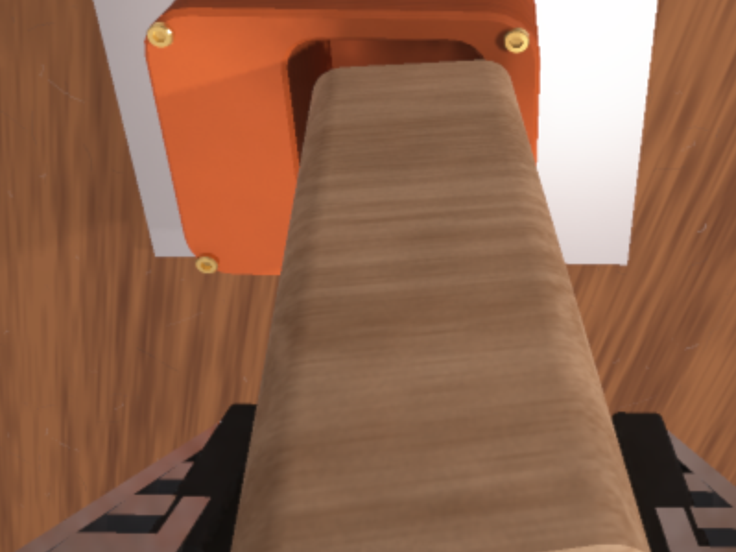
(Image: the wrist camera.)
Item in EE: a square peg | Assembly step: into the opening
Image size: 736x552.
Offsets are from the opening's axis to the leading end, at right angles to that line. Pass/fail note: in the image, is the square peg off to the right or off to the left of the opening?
Off to the right
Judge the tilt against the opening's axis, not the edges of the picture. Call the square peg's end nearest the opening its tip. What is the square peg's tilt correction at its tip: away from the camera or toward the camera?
The tip needs 2.1° toward the camera.
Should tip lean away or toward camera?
toward
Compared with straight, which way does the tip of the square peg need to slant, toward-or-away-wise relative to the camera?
Toward the camera
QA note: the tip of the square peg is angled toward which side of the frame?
Left
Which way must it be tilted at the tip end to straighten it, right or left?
right
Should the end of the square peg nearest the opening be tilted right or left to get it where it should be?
right
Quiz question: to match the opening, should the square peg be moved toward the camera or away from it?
Away from it
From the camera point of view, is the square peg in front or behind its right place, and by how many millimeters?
In front, 1.6 mm
